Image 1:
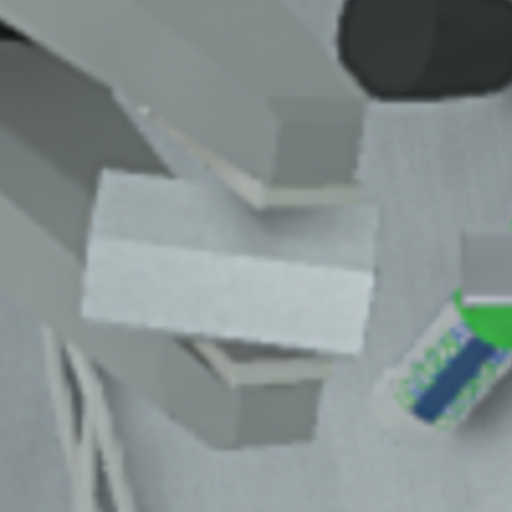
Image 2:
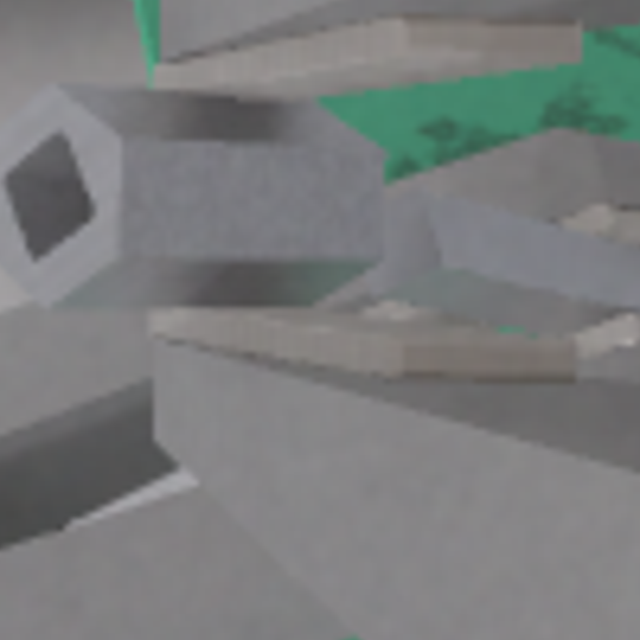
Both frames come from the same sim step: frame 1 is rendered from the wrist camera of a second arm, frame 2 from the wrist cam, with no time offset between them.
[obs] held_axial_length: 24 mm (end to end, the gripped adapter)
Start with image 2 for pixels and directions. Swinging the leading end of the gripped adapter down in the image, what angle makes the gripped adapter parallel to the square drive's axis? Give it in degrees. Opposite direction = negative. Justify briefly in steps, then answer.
Leading end at x=310, y=204
20 mm back along its center line: x=98, y=197
If it were straight, that would be at x=102, y=152
The difference has a component of 44.8 px down in the image
At about 14.95 px/mm, that's 44.8 / 14.95 = 3.0 mm
Its tail end leans asin(3.0 / 20) = 9° that way, so its leading end points up in the image
Answer: 9

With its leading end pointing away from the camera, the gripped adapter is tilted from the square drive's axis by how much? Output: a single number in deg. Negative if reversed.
2

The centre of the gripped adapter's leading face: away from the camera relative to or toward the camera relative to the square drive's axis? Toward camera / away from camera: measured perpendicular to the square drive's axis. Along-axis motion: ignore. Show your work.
Image 2: leading end at x=310, y=204, square drive at x=395, y=242
Image 1: leading end at x=369, y=286, square drive at x=463, y=267
Let g be the gap along the axis, d the offset away from image 2's camera, and s the offset downward in image 2
s ≈ -1.2 mm
In image 2 it looks 6.0 mm out along the axis: 0.64 g + 0.77 d = 6.0
In image 1 it looks 8.1 mm out along the axis: 1.0 g - 0.07 d - 0.04 s = 8.1
Solving: g = 8.1 mm, d = 1.0 mm
Answer: Away

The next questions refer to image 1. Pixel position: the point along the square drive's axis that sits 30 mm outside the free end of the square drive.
x=123, y=271

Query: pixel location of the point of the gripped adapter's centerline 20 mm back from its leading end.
x=144, y=256

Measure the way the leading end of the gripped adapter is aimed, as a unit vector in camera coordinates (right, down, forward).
[0.99, 0.13, -0.05]

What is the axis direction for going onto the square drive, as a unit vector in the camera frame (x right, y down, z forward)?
[0.99, -0.01, -0.11]

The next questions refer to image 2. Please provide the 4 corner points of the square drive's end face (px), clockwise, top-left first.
x=349, y=221, x=419, y=185, x=444, y=264, x=371, y=299

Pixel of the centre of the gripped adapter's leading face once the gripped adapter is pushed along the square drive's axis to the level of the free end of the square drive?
x=388, y=224

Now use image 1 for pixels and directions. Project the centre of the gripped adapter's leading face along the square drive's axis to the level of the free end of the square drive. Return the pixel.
x=463, y=285
